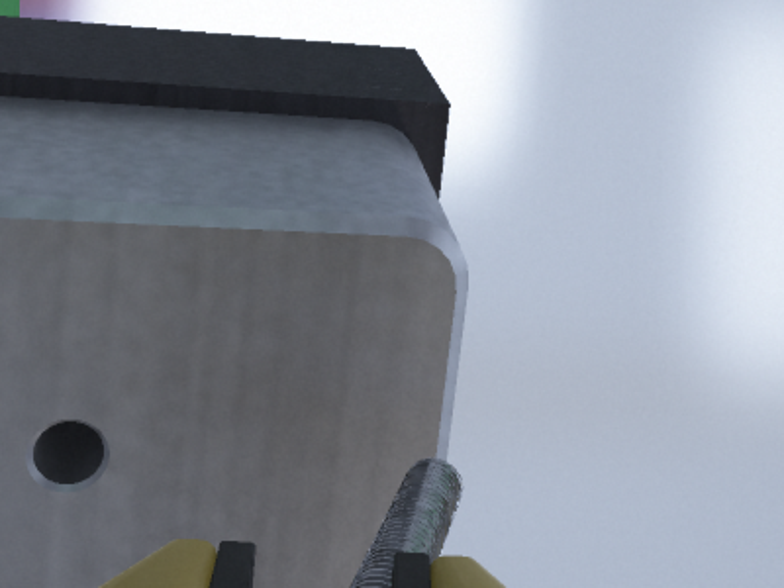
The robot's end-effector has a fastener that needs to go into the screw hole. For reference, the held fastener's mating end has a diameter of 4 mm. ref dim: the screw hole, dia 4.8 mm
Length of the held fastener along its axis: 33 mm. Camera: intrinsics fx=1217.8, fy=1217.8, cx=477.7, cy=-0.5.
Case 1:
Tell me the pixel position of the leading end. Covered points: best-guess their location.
[433, 486]

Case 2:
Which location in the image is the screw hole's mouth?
[67, 456]

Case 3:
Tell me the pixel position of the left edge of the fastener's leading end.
[403, 484]

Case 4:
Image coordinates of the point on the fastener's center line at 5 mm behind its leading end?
[419, 519]

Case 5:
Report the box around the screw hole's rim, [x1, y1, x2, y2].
[32, 424, 103, 487]

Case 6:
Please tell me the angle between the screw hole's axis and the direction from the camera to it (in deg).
30.6°

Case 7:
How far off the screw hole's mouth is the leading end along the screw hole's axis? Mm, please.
10 mm

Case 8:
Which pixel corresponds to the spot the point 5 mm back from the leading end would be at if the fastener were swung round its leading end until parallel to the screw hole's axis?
[446, 532]

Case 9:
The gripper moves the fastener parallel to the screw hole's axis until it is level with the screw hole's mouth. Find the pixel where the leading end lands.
[412, 406]

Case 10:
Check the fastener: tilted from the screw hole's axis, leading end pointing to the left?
no

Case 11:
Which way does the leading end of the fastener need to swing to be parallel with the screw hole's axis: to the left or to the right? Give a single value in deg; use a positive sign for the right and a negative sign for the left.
-18.8

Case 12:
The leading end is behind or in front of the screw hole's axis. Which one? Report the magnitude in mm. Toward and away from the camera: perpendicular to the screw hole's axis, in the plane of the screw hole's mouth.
in front, 2 mm

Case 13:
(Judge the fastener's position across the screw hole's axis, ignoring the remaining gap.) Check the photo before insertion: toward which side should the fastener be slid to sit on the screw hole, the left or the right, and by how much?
The left, 24 mm

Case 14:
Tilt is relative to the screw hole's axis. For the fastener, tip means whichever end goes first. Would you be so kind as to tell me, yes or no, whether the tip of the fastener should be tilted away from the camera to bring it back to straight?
No
